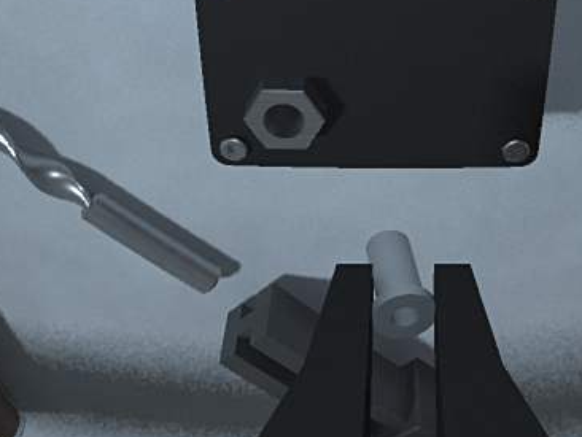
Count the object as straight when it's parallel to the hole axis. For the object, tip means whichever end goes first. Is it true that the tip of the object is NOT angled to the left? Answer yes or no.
no

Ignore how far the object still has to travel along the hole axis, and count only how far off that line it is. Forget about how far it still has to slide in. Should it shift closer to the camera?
No

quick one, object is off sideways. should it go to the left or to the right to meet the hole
to the left

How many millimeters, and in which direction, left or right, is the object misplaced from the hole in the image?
20.7 mm, right

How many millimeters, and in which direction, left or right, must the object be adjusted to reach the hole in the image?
20.7 mm, left
